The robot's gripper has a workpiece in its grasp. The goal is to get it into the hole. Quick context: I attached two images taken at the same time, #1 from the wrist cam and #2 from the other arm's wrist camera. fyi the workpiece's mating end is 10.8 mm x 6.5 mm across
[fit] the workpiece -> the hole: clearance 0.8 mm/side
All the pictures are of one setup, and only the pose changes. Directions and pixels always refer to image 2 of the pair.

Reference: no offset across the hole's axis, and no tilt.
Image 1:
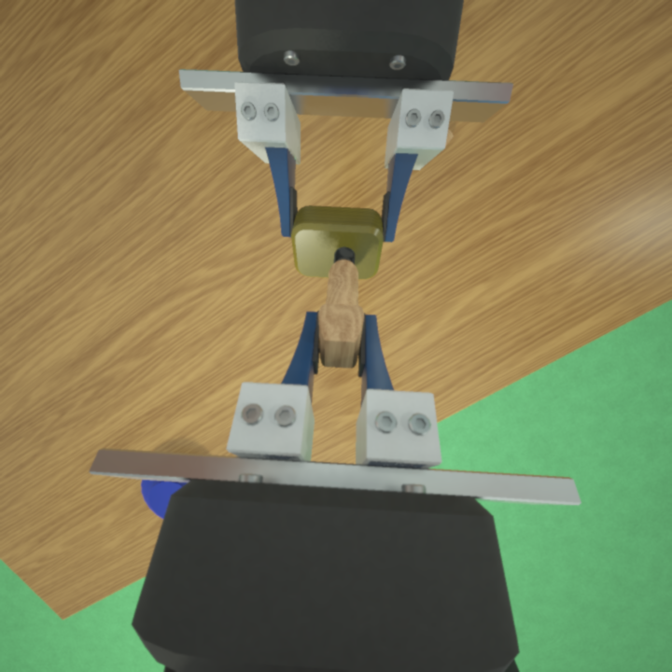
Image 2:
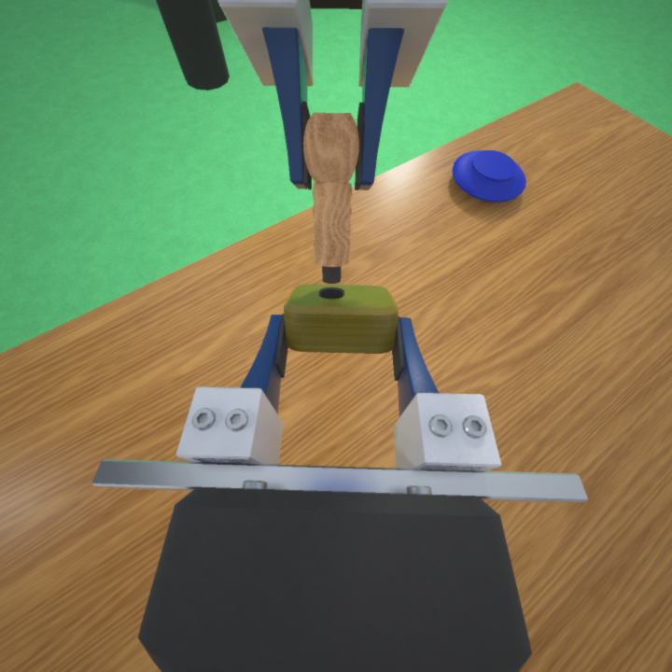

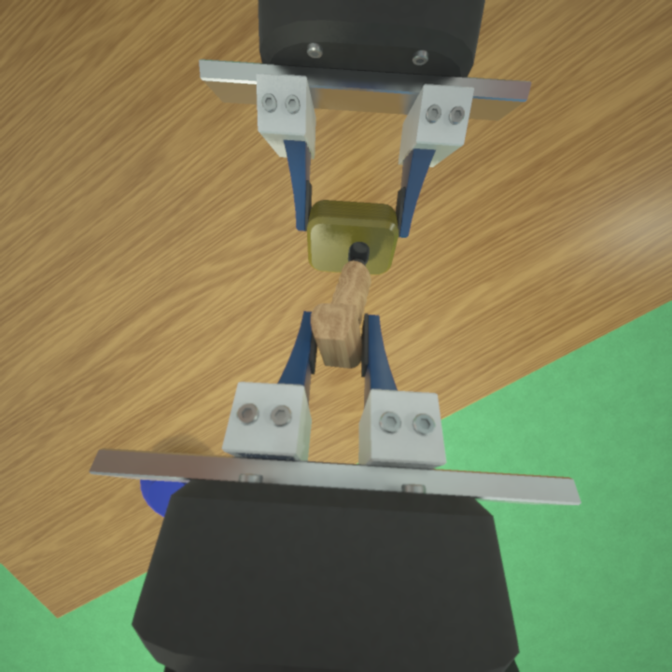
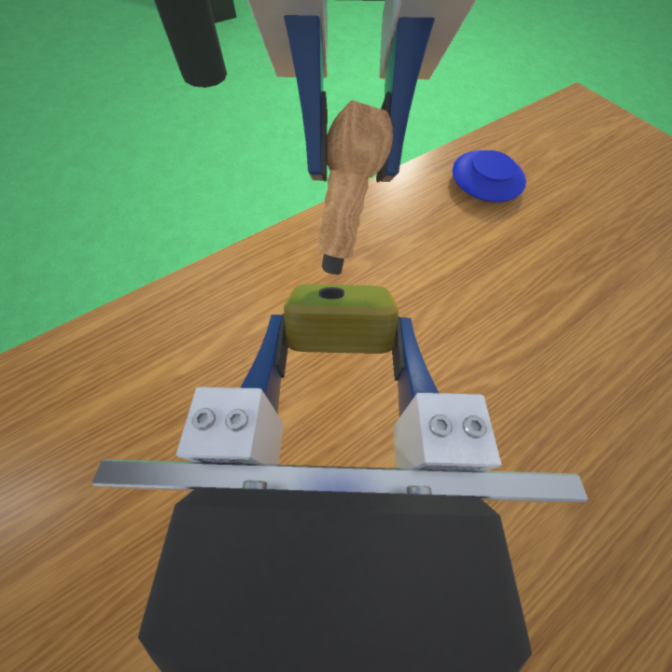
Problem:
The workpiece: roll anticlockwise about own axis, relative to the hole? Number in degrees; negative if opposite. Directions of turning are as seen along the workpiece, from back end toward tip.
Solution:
12
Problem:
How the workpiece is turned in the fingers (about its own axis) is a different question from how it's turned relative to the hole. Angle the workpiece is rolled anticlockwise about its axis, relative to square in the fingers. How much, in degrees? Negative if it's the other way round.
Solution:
11
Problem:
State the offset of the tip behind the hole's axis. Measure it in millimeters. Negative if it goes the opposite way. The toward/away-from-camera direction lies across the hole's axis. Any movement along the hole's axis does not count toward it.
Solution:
2
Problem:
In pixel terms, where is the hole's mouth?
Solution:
(331,292)
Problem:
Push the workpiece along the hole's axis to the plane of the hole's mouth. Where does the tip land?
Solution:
(331,291)
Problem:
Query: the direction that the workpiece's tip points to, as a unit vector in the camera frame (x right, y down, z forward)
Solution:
[-0.19, 0.87, 0.46]

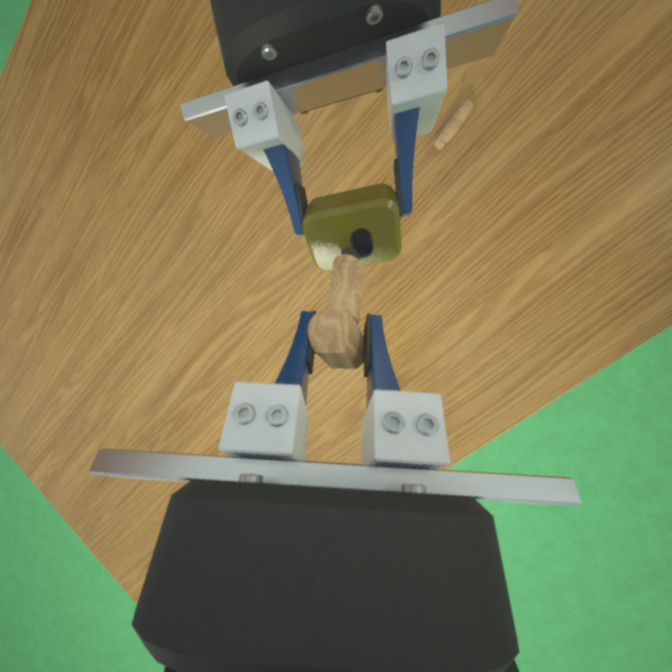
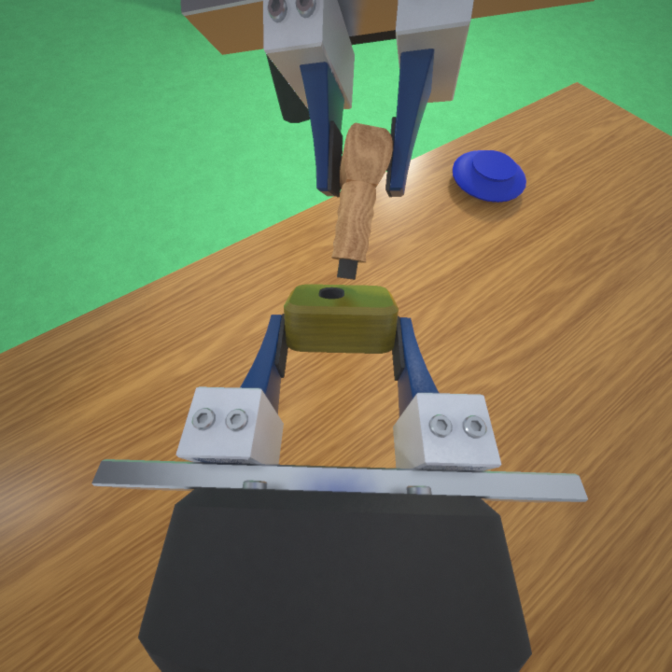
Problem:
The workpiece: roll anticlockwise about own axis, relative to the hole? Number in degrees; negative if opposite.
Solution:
3
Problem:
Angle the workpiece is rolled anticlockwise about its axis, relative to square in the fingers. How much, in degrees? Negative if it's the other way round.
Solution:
19
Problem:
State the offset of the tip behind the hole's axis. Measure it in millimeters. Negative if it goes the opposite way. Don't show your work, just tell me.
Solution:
2
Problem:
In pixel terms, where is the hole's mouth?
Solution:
(331,292)
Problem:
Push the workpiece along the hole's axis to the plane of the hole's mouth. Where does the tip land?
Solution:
(345,291)
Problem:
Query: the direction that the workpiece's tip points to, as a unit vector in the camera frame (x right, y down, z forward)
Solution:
[-0.14, 0.97, 0.21]

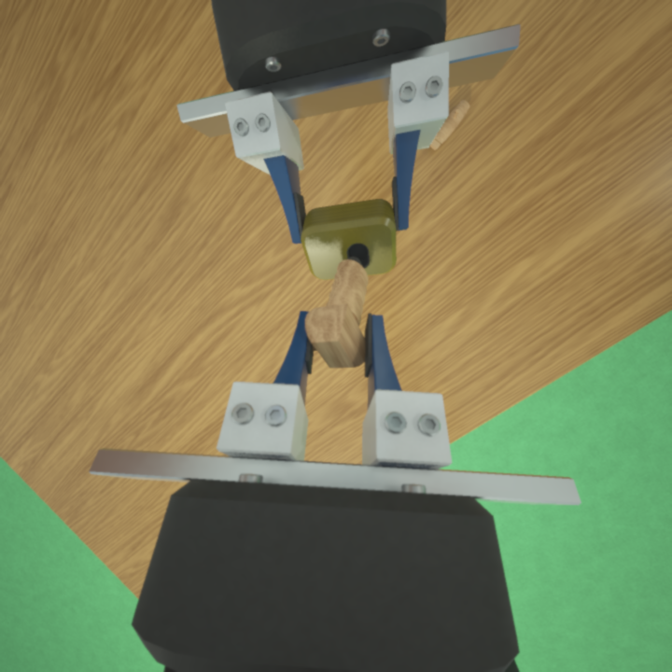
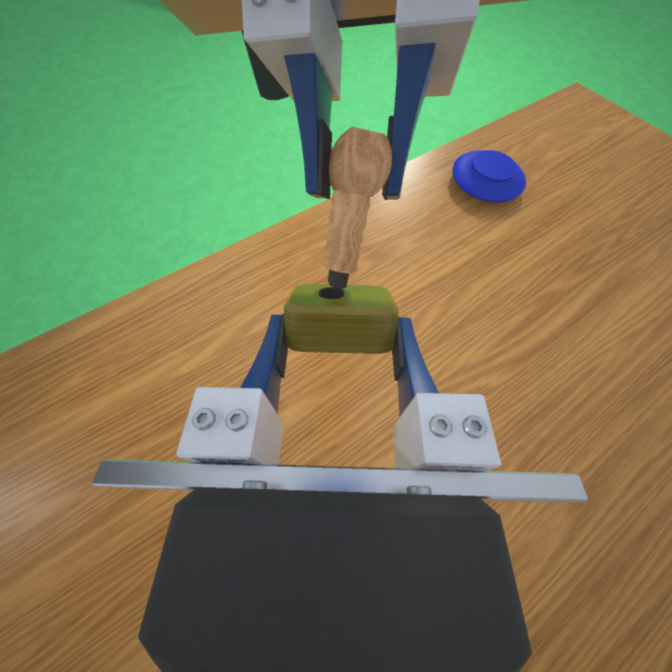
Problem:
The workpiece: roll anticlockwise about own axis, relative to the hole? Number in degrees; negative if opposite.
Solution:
11
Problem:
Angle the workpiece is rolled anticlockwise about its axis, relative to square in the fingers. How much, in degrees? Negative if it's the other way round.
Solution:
23
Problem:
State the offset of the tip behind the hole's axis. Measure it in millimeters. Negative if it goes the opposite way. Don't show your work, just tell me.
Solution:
3
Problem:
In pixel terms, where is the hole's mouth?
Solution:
(331,292)
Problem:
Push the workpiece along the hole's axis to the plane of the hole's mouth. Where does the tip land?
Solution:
(336,290)
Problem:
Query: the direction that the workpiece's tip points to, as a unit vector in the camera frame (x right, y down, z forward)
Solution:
[-0.16, 0.88, 0.45]

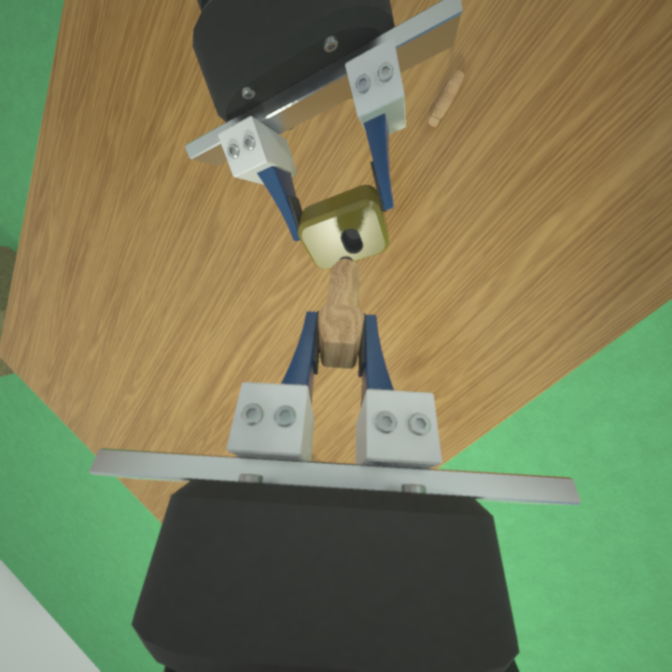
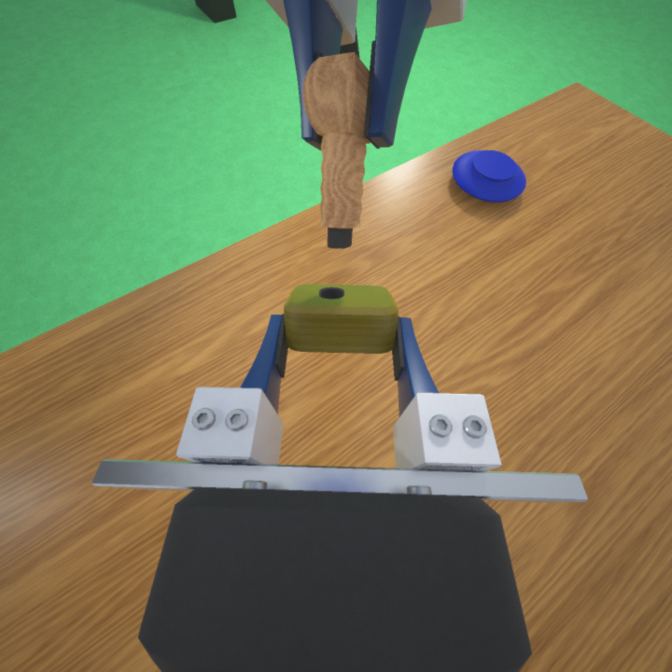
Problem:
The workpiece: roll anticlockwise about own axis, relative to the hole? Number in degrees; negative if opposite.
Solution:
-24
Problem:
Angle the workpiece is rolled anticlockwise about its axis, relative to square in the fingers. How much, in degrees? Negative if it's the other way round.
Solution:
0
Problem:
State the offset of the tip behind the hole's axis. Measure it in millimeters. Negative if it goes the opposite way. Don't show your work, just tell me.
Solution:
0
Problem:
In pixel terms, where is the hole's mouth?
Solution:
(331,292)
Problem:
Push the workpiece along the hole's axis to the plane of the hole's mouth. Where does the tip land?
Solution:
(338,292)
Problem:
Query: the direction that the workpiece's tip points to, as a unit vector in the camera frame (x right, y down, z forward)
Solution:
[-0.05, 0.90, 0.44]

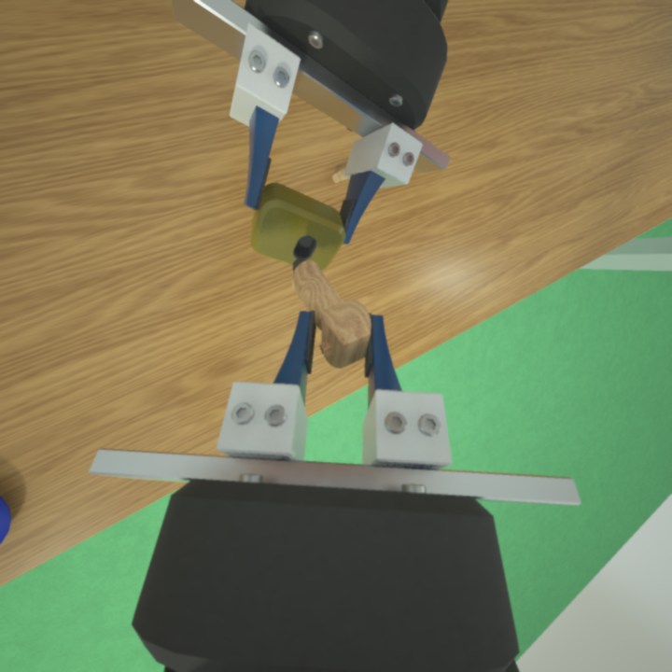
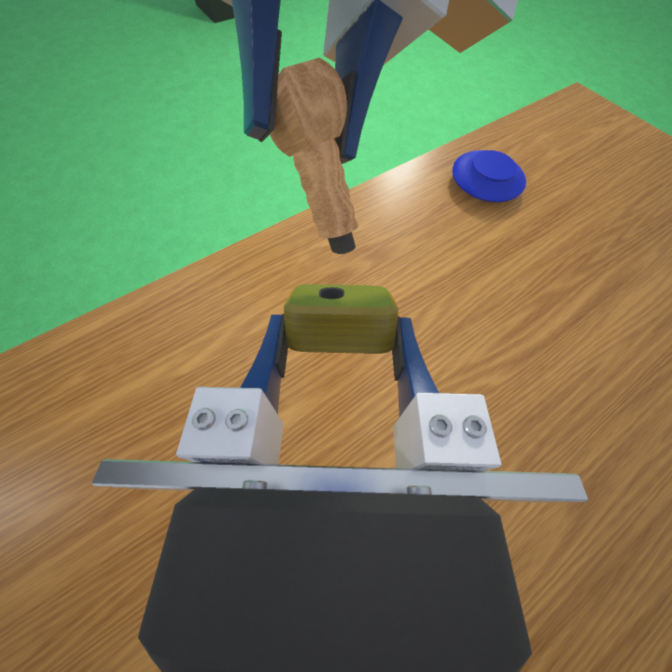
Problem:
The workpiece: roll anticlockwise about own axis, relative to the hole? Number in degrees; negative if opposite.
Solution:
28
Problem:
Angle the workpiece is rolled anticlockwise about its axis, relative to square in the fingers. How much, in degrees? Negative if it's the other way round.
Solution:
-1
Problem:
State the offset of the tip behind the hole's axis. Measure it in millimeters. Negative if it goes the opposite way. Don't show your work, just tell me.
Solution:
0
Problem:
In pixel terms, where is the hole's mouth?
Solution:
(331,292)
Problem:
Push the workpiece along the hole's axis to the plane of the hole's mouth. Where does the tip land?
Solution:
(342,293)
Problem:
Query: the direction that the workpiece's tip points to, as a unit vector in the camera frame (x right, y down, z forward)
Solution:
[0.30, 0.79, 0.53]
